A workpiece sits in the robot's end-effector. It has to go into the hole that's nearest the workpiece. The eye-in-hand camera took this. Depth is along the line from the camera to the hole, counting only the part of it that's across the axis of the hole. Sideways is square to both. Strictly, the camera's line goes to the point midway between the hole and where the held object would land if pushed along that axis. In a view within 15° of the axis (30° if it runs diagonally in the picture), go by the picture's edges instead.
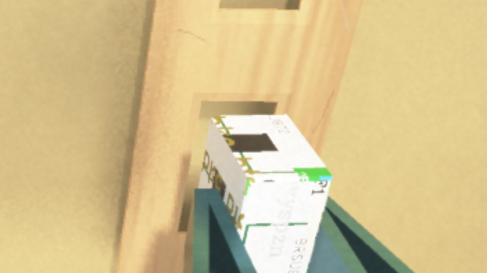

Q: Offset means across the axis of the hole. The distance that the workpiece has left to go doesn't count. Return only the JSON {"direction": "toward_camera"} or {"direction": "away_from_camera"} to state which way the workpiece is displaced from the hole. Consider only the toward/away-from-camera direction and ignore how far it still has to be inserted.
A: {"direction": "toward_camera"}

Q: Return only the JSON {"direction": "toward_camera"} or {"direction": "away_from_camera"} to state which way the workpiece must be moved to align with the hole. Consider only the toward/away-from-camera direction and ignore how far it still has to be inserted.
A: {"direction": "away_from_camera"}

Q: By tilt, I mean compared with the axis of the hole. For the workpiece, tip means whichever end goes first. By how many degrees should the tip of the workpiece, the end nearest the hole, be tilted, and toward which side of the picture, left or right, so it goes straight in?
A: 2° to the right

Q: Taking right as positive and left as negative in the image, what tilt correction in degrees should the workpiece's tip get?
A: 2°

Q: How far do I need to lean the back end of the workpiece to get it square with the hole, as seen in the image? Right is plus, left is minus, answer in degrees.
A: -2°
